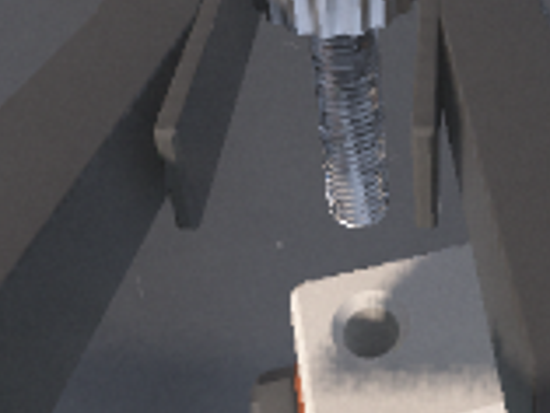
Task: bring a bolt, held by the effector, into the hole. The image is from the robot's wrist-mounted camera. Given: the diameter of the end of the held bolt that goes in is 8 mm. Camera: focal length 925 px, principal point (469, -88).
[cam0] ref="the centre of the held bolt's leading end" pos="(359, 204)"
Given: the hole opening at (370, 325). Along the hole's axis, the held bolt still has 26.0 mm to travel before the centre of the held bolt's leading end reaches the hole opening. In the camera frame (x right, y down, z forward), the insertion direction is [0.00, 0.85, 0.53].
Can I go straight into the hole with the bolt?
Yes. It's lined up and straight, so push it straight in.
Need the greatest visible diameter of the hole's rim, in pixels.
58 px
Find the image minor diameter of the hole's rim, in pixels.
50 px
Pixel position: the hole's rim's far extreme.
(368, 300)
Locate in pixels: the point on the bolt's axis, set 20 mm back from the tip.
(348, 91)
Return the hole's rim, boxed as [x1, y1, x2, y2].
[342, 300, 398, 351]
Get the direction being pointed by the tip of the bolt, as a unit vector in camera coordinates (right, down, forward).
[0.00, 0.85, 0.53]
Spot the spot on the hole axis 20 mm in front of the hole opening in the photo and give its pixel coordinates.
(362, 234)
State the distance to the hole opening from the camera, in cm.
14.9 cm
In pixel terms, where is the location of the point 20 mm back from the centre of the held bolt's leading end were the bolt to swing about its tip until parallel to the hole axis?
(348, 91)
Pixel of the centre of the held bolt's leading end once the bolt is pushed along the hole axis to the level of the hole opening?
(370, 325)
